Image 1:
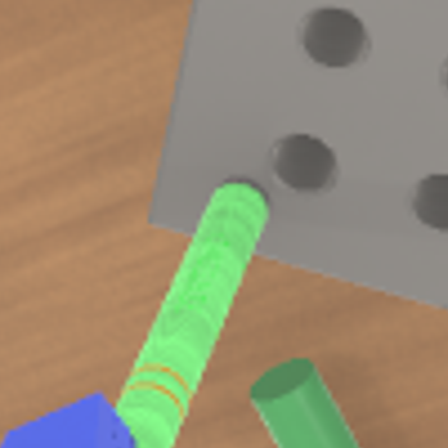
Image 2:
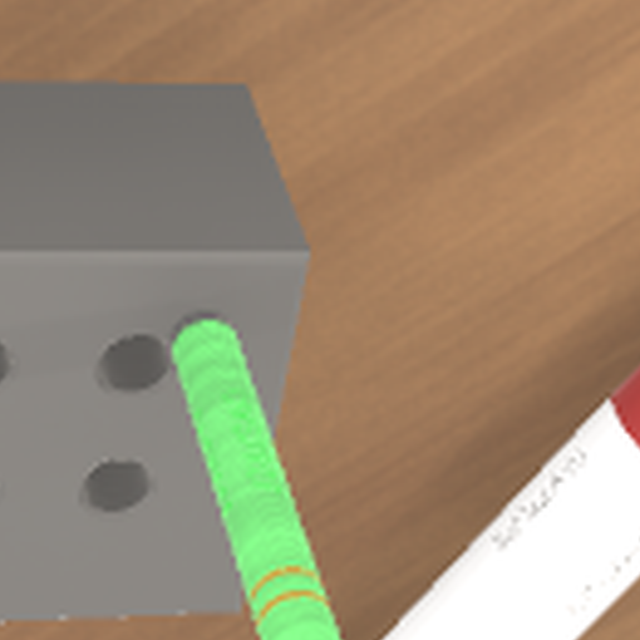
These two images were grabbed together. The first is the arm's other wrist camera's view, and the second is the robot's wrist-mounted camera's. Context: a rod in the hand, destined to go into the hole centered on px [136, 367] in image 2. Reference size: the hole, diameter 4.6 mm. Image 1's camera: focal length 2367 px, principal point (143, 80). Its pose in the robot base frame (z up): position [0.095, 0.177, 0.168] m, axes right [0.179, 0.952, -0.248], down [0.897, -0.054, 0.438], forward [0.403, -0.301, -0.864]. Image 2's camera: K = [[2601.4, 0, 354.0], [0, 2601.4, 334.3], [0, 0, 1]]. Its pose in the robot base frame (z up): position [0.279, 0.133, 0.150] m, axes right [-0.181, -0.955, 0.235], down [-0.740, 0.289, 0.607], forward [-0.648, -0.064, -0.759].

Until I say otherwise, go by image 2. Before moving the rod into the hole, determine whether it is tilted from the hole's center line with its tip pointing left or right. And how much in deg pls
0°
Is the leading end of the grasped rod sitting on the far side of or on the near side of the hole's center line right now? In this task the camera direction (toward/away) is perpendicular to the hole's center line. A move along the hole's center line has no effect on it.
near side
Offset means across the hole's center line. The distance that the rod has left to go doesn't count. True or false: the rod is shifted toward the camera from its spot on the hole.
True
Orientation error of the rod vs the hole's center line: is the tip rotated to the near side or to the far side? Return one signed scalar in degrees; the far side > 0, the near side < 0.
1
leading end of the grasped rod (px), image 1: (242, 201)
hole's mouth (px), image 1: (303, 165)
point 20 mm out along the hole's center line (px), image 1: (244, 310)
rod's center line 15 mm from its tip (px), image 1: (193, 312)
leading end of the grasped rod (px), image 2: (201, 337)
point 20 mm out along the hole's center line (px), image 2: (195, 577)
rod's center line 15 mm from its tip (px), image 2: (251, 487)
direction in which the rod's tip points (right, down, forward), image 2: [-0.24, -0.59, 0.77]
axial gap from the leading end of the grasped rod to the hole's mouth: 1.4 mm
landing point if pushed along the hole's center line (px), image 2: (197, 323)
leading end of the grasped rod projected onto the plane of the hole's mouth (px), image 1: (246, 192)
